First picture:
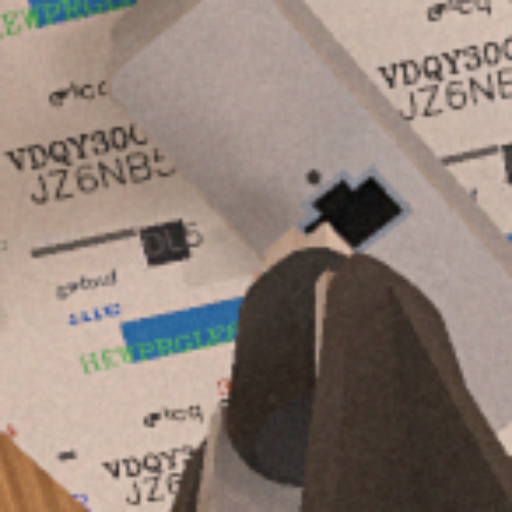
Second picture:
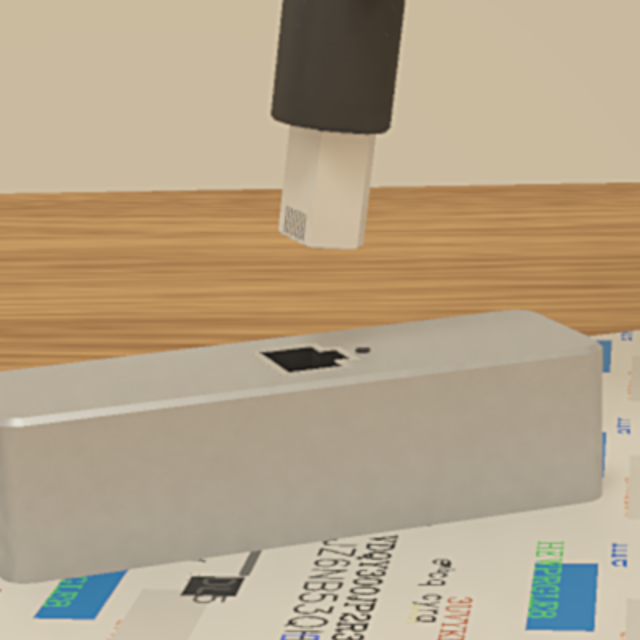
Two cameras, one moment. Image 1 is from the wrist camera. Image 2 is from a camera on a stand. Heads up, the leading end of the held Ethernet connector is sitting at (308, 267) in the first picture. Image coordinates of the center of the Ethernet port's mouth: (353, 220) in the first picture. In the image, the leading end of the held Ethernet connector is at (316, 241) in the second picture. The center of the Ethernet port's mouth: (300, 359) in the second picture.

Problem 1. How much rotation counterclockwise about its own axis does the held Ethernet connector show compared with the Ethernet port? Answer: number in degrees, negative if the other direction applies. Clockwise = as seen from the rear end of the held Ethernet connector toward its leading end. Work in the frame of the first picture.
2

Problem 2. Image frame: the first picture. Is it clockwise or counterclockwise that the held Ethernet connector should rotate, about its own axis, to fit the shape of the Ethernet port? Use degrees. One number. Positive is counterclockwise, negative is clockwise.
-2

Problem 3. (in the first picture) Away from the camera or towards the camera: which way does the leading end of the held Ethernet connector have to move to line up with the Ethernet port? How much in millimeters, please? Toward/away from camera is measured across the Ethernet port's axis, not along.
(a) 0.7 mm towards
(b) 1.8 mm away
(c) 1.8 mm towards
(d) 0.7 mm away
b

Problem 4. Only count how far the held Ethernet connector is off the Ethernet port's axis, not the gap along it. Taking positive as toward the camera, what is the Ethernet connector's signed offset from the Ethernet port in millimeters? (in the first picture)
+1.8 mm

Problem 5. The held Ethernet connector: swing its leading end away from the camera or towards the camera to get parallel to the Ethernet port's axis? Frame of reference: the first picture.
Towards

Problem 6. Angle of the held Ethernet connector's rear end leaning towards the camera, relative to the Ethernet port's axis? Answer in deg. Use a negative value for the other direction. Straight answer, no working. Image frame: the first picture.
8

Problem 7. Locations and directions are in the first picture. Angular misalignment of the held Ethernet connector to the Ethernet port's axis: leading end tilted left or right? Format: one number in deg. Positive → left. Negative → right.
-4

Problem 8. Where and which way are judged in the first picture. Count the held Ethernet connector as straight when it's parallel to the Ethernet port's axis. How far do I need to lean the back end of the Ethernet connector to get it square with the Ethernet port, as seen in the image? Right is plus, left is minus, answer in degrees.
4°

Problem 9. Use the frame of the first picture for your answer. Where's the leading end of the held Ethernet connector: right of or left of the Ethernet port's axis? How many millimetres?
Left, 7.3 mm

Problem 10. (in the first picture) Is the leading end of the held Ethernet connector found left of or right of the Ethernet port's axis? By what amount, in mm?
Left, 7.3 mm

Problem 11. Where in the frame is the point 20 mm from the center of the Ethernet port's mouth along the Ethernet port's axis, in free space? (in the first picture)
(372, 287)

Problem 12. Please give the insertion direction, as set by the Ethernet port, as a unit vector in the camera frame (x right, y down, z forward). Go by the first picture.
[-0.10, -0.30, 0.95]

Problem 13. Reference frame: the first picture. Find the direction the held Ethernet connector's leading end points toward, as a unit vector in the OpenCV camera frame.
[0.00, -0.18, 0.98]

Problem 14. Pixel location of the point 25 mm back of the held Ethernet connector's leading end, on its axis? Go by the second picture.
(338, 47)

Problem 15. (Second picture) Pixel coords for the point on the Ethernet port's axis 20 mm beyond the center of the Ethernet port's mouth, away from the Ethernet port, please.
(293, 206)

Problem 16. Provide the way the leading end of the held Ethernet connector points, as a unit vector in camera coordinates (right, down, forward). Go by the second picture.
[-0.09, 0.96, 0.25]

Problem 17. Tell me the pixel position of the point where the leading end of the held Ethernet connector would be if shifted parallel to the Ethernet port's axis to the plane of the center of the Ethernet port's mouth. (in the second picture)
(320, 345)

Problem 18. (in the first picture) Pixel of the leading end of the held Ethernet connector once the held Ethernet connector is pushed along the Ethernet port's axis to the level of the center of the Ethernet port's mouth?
(298, 221)
